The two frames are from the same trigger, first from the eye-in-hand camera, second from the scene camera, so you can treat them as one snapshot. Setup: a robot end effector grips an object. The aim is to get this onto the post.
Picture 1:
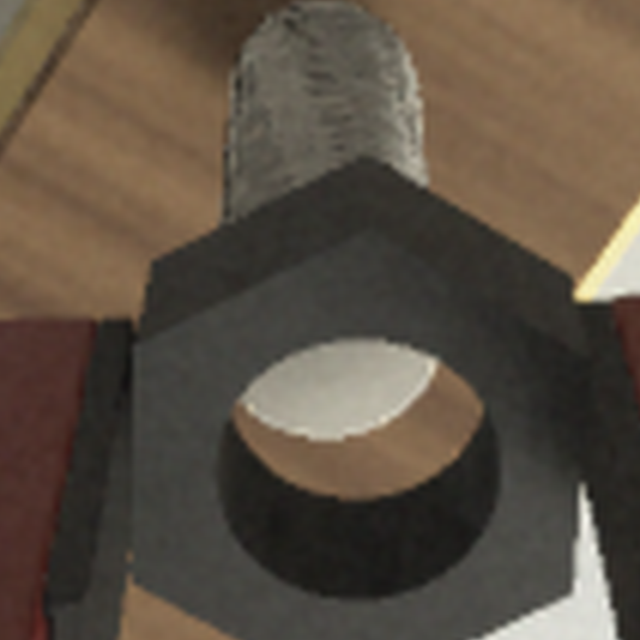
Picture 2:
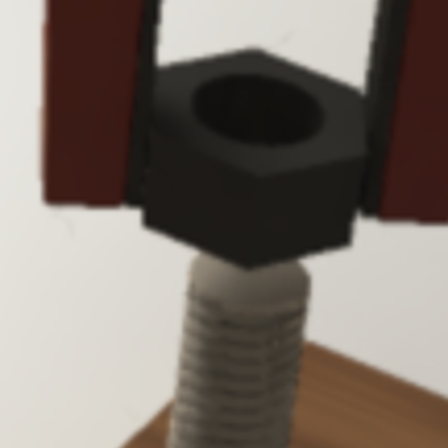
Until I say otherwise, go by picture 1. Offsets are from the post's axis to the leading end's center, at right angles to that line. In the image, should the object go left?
Yes
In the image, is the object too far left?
No
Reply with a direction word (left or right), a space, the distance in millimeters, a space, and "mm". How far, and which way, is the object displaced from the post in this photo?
right 1.9 mm
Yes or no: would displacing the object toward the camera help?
No
